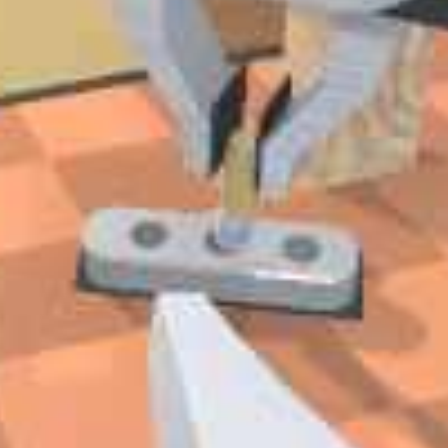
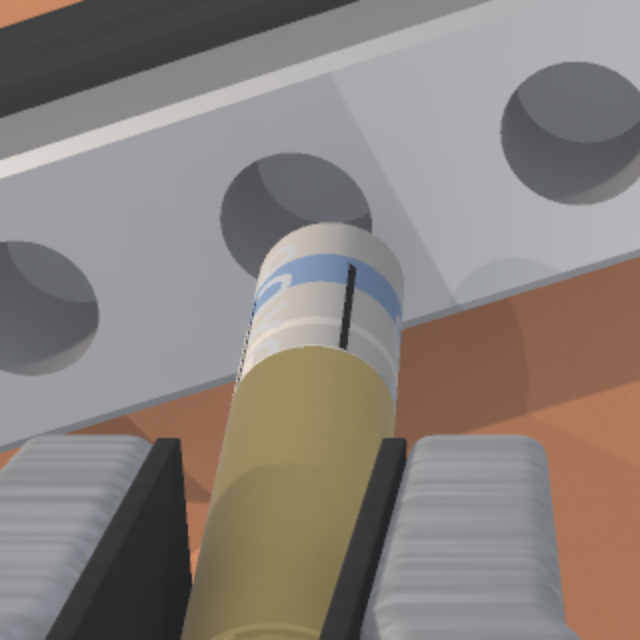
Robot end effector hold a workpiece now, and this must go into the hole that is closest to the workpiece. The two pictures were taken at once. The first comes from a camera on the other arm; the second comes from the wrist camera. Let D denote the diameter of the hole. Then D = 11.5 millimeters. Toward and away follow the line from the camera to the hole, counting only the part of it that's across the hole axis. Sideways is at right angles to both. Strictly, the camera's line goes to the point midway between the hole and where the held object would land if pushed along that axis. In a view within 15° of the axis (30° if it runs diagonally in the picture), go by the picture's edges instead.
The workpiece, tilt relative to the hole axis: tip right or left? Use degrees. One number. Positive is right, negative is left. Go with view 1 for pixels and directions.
-4

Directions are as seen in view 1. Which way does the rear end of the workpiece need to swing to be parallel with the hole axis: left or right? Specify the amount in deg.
4° left

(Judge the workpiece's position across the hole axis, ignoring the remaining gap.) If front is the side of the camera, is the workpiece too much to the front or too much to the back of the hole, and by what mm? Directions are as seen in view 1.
Too much to the front, 3.3 mm.

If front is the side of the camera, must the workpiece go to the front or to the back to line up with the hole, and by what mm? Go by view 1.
To the back, 3.3 mm.

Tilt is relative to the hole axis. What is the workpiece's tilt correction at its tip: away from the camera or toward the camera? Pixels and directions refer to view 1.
The tip needs 6° toward the camera.
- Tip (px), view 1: x=232, y=237
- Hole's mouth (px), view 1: x=223, y=241
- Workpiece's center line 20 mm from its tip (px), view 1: x=239, y=196
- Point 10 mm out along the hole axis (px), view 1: x=224, y=219
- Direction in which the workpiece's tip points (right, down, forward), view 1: [0.06, 0.65, 0.76]
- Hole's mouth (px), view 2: x=296, y=223
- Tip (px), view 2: x=332, y=284
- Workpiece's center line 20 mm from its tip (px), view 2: x=309, y=441
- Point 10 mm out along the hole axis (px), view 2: x=268, y=281
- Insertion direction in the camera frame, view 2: [0.00, -0.32, 0.95]
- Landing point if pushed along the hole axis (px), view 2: x=345, y=249
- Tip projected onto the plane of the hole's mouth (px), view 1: x=232, y=250

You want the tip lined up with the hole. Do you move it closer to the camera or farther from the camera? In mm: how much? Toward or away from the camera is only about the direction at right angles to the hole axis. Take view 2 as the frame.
0.5 mm closer

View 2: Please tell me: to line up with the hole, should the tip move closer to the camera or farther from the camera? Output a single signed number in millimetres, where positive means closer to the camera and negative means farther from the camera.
0.5

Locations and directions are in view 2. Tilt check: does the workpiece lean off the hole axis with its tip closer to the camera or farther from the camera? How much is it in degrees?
1° closer

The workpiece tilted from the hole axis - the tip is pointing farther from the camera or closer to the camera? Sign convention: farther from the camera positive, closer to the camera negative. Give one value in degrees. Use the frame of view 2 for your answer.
-1
